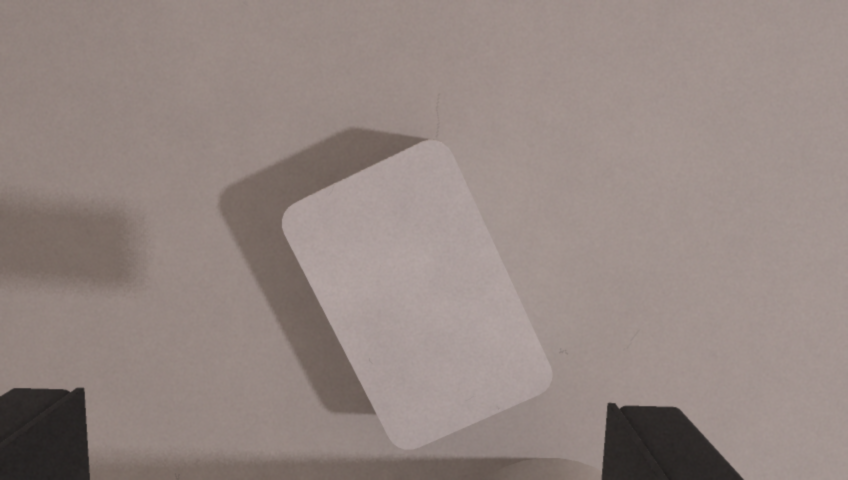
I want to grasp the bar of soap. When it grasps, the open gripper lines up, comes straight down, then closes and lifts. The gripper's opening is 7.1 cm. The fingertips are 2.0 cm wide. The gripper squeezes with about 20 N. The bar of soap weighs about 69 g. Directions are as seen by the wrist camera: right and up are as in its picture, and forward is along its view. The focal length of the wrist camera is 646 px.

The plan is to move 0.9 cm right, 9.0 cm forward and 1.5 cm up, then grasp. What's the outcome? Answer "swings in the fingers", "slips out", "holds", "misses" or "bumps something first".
holds

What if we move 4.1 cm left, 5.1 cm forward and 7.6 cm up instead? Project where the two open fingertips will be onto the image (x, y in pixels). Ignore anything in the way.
(22, 29) and (348, 38)

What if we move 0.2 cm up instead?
(89, 441) and (601, 455)

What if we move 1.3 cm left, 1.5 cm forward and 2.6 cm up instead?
(58, 263) and (495, 276)

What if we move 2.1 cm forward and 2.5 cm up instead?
(151, 271) and (567, 283)
